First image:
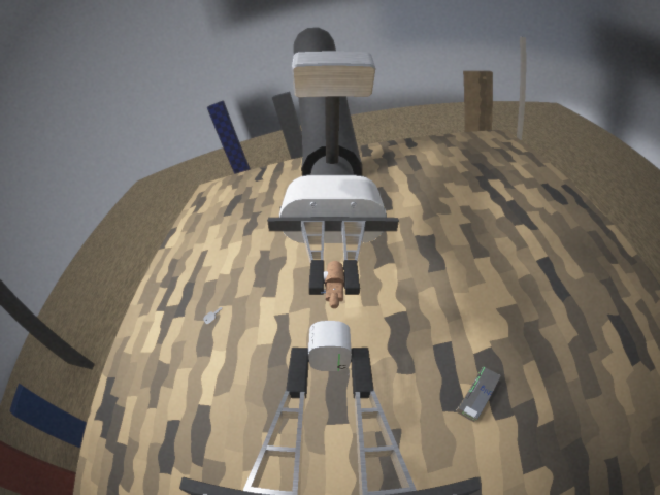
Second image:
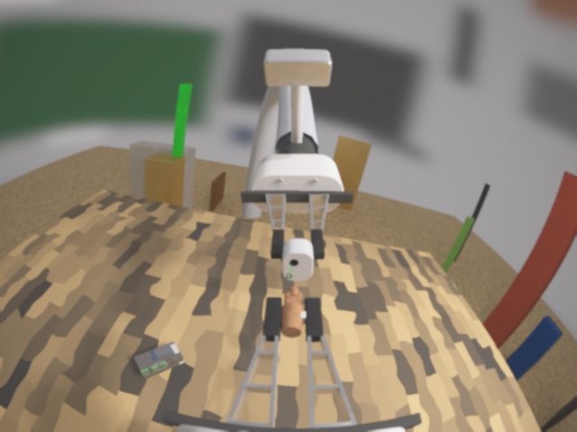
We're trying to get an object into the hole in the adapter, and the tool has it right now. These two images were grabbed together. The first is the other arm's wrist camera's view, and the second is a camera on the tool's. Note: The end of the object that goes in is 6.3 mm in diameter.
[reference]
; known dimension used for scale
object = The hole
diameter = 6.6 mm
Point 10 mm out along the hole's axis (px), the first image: [334, 316]
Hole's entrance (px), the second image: [293, 262]
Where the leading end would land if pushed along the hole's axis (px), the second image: [294, 267]
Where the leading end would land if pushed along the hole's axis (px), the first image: [334, 334]
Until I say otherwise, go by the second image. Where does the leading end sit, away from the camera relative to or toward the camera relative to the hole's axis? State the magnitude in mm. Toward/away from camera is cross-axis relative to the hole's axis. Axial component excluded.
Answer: Away, 4.3 mm
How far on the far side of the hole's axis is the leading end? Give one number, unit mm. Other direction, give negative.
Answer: +4.3
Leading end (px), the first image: [334, 306]
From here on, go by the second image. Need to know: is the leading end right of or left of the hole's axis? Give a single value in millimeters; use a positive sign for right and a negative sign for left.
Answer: +0.1
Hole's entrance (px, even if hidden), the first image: [335, 330]
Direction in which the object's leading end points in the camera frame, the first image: [-0.03, 0.64, -0.76]
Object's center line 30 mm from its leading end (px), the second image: [291, 325]
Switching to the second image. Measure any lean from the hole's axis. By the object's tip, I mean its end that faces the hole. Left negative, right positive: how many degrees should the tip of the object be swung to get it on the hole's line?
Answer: -2°
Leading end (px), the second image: [293, 288]
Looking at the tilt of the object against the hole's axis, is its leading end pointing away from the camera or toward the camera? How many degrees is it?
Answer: Away, 2°
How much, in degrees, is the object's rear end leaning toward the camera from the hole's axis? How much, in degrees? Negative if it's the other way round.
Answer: +2
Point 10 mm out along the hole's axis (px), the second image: [293, 272]
